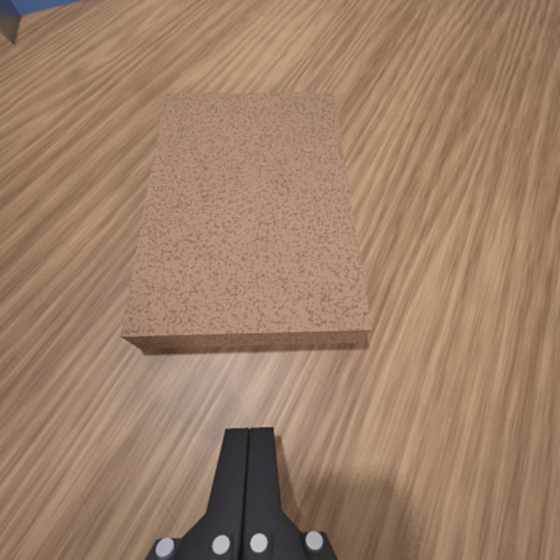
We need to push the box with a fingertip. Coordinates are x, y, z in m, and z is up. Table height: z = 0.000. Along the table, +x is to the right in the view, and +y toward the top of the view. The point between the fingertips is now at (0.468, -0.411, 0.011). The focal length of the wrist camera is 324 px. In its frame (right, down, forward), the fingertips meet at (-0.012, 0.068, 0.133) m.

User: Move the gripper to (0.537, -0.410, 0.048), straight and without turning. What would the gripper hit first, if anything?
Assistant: Nothing
